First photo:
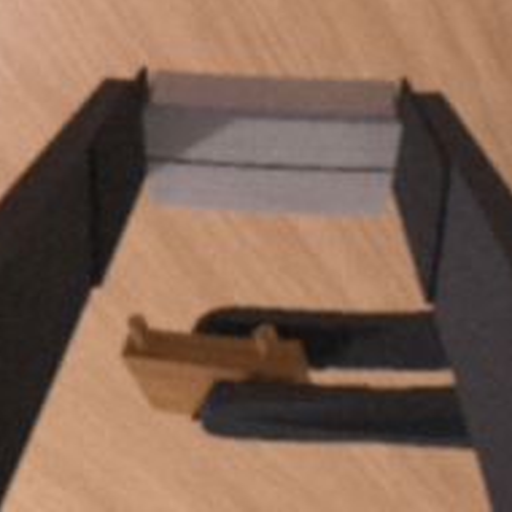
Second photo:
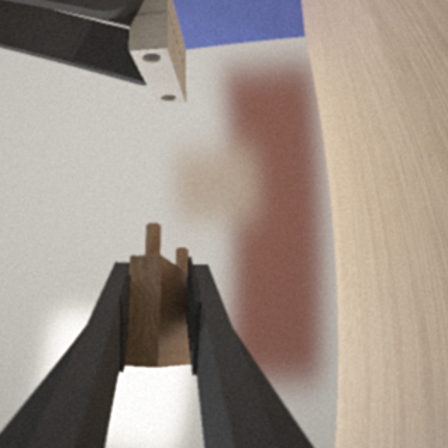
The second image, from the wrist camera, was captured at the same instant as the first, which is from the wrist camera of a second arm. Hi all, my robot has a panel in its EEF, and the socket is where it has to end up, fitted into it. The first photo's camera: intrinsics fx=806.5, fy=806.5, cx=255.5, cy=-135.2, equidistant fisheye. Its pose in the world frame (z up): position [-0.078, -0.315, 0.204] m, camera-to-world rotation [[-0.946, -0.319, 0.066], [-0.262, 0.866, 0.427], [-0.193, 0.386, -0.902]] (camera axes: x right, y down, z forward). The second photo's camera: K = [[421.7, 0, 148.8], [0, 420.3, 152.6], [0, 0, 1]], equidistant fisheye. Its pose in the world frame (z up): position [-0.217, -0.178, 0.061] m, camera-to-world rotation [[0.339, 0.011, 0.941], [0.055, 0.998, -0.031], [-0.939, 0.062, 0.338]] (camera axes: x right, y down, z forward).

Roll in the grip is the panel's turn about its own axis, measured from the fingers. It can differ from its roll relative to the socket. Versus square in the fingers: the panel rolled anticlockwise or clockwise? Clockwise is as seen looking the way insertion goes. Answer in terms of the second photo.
anticlockwise

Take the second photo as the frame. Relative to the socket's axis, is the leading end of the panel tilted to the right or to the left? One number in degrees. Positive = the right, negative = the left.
1

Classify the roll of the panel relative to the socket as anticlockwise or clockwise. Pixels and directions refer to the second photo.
anticlockwise

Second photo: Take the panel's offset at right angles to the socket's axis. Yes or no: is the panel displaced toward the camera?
No

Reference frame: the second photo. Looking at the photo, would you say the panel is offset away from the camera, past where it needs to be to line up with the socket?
Yes

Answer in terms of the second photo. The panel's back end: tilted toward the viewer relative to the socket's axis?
yes

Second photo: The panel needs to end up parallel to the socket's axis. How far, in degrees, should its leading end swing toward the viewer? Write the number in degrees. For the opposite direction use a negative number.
12

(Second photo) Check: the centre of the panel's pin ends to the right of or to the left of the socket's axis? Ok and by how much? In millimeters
right, 3.1 mm

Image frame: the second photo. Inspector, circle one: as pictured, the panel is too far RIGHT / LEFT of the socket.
Right
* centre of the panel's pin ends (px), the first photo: (197, 327)
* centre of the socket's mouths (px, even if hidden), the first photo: (268, 191)
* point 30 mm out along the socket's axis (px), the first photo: (263, 286)
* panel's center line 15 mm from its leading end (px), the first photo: (212, 359)
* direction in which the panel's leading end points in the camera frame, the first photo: [-0.18, -0.89, -0.41]
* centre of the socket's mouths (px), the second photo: (161, 80)
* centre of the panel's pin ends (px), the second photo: (169, 237)
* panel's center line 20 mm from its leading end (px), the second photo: (167, 298)
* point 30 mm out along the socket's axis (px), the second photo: (160, 171)
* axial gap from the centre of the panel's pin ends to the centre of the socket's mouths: 48.9 mm
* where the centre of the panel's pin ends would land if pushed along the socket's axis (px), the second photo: (170, 96)
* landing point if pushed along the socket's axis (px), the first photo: (191, 183)

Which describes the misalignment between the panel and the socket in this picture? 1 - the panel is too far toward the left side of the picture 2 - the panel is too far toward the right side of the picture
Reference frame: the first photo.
1

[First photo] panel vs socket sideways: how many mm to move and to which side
14.0 mm, right
